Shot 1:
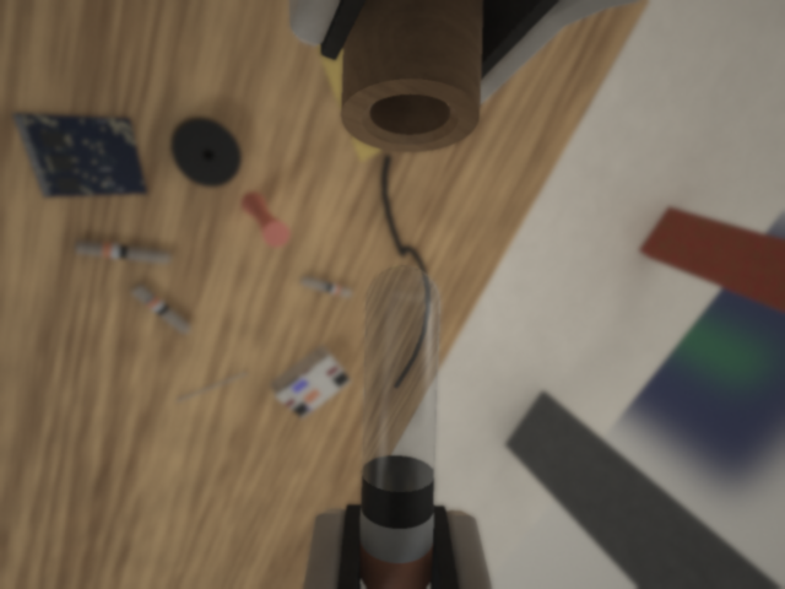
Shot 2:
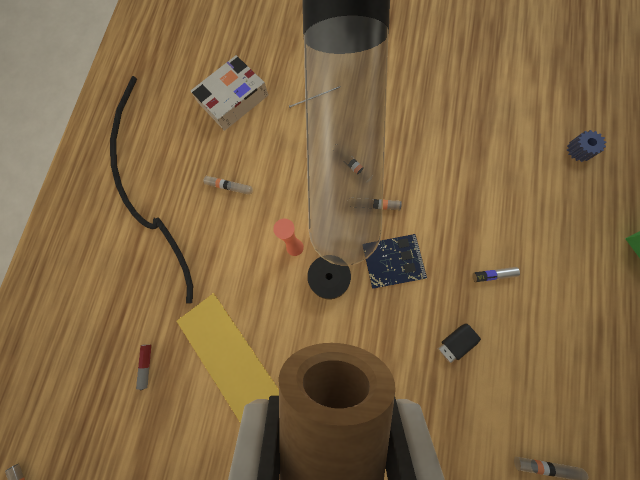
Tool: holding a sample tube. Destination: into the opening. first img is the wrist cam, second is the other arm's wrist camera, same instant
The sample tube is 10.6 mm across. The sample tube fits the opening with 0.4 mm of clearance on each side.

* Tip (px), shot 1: (403,265)
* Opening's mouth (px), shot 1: (409,122)
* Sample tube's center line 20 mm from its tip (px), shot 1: (399,405)
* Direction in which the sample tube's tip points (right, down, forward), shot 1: [0.02, -1.00, -0.06]
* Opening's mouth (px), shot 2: (336,376)
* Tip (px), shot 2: (344,263)
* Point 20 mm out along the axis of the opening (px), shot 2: (342,266)
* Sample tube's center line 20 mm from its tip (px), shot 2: (345,120)
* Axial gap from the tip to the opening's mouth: 20.5 mm
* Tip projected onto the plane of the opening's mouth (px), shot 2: (338,376)
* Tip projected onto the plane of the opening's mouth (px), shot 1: (407,122)
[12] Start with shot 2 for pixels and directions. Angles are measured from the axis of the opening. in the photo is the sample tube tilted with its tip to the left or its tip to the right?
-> right
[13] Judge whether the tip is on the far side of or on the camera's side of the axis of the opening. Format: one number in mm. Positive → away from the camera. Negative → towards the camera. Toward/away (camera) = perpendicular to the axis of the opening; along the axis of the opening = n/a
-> 0.0
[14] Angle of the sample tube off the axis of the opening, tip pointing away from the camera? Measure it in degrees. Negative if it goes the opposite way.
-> -3.7
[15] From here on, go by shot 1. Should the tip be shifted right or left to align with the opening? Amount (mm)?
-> 0.3 mm right
